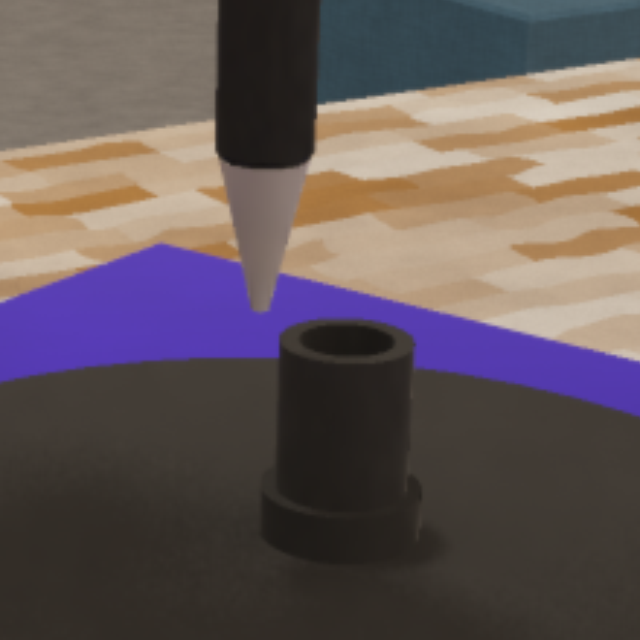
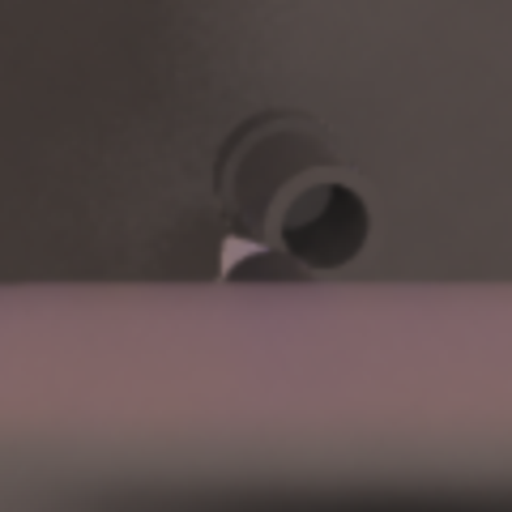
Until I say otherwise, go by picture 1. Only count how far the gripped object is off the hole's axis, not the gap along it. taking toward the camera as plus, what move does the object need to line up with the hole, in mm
-10.2 mm
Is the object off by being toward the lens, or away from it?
Toward the lens, 10.2 mm.
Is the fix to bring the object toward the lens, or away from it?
Away from the lens, 10.2 mm.
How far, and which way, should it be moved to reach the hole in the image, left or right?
11.8 mm right
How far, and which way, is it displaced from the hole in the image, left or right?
11.8 mm left
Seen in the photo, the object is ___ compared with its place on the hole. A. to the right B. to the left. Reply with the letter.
B
